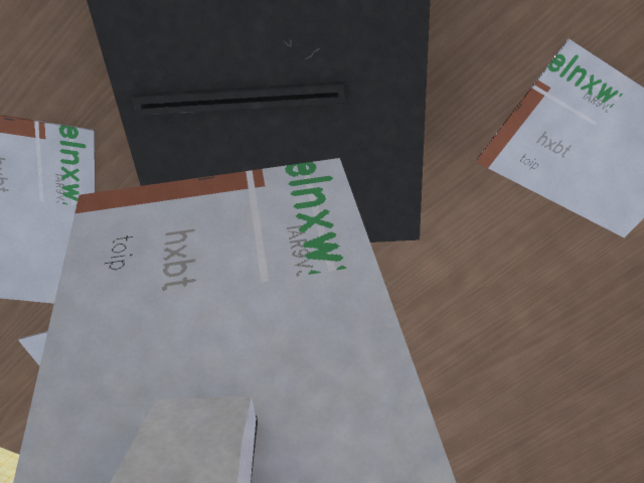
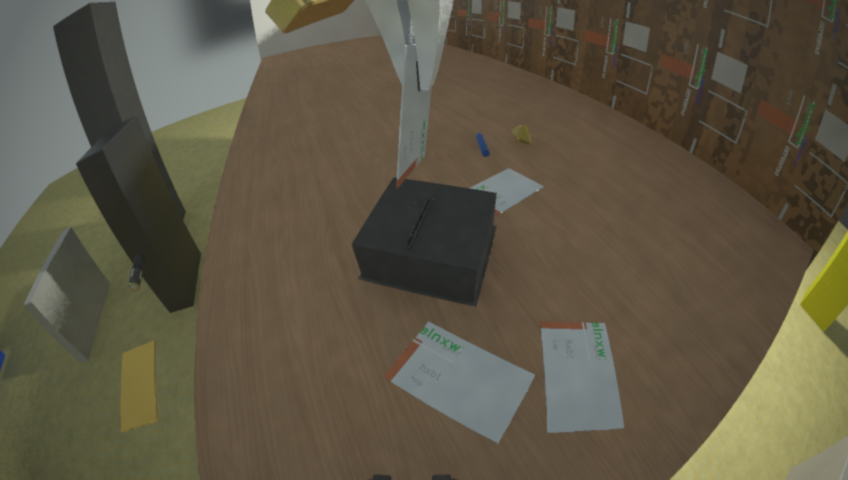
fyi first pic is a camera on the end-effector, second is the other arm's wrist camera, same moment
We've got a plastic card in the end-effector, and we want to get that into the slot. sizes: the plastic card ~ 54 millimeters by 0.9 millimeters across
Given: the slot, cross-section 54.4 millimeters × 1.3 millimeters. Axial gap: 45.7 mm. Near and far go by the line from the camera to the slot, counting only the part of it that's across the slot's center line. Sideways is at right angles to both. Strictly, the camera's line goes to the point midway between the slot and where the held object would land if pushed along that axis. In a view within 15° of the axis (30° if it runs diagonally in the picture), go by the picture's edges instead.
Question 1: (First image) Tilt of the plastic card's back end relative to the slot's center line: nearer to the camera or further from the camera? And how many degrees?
1° further

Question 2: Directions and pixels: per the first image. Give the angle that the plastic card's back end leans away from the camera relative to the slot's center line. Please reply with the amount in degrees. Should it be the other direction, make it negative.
1

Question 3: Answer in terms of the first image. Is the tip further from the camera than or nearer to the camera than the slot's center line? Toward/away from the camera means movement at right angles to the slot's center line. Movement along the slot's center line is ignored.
nearer

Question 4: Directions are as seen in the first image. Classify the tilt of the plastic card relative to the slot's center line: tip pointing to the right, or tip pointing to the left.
left
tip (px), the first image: [212, 177]
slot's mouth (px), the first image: [238, 100]
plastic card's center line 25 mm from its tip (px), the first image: [217, 257]
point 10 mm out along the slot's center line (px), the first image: [234, 116]
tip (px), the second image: [411, 170]
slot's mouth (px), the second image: [419, 220]
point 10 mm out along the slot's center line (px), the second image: [418, 210]
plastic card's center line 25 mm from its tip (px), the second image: [414, 136]
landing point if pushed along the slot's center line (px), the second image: [416, 219]
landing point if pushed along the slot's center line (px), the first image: [238, 93]
